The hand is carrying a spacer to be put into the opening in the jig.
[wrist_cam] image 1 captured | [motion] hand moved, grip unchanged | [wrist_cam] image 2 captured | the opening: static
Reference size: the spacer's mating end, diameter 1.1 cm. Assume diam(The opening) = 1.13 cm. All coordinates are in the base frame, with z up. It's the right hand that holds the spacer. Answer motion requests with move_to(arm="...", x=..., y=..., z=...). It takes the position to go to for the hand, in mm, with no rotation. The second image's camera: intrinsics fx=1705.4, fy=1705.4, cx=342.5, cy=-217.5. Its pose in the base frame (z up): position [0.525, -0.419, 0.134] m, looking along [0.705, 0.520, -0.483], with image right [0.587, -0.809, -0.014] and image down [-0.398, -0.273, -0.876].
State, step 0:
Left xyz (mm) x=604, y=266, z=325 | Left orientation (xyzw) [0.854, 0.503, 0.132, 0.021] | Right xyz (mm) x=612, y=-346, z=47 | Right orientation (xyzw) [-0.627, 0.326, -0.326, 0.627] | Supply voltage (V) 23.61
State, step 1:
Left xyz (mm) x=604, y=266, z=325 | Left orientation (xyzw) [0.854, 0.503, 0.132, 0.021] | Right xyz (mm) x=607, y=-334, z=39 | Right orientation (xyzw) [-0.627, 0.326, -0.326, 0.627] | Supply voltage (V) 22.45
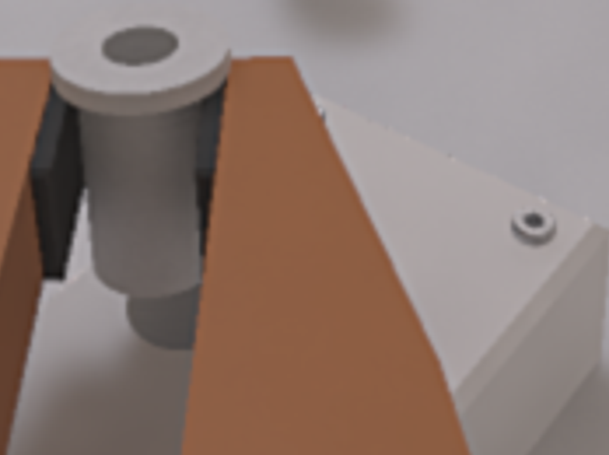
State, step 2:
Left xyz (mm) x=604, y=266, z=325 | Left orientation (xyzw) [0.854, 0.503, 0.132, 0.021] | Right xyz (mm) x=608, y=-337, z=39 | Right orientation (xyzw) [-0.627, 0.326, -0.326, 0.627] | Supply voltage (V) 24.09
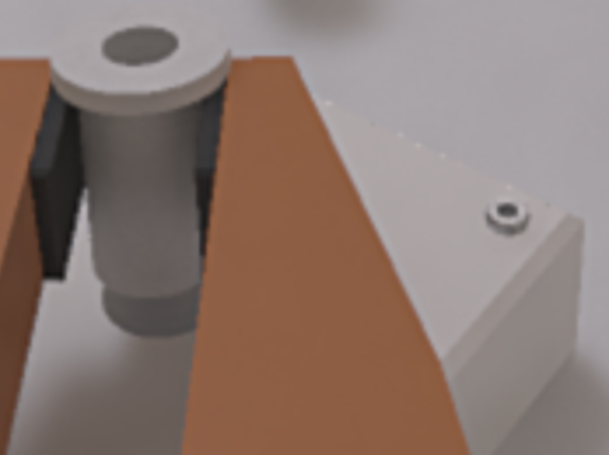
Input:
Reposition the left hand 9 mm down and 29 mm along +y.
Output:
move_to(arm="left", x=604, y=295, z=316)
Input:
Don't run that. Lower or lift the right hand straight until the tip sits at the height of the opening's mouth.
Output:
move_to(arm="right", x=608, y=-337, z=31)
